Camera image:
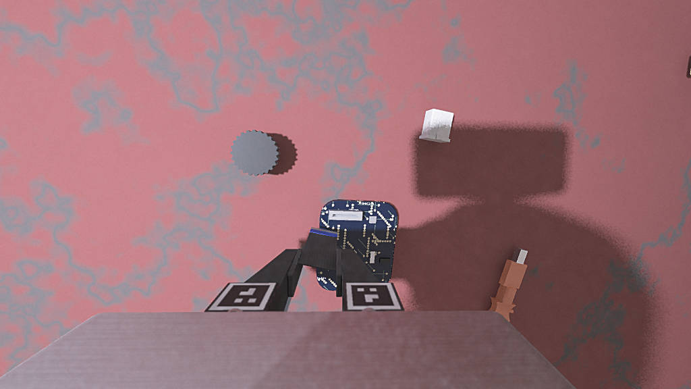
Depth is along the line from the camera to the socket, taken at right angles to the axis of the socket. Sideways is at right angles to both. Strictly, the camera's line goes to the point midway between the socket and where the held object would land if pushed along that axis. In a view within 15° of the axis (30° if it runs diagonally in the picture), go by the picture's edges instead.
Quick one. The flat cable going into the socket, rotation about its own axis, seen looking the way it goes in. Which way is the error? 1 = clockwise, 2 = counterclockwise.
1

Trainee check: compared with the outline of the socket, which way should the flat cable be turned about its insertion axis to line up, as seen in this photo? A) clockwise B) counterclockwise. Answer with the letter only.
B

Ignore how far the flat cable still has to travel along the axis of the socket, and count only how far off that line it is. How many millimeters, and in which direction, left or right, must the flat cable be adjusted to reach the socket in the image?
17 mm, right

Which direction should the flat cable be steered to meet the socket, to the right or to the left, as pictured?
It should be steered to the right.

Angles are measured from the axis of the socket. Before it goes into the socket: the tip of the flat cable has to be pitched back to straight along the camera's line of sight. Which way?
Toward the lens

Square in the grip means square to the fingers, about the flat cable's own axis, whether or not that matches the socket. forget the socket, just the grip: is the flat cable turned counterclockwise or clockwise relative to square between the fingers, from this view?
clockwise

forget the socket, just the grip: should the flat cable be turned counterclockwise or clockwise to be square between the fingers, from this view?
counterclockwise

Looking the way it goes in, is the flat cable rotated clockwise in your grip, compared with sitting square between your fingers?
Yes

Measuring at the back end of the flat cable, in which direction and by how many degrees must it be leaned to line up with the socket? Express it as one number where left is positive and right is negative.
-8°

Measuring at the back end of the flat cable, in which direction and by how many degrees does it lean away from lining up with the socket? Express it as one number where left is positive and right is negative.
+8°

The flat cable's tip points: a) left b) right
b
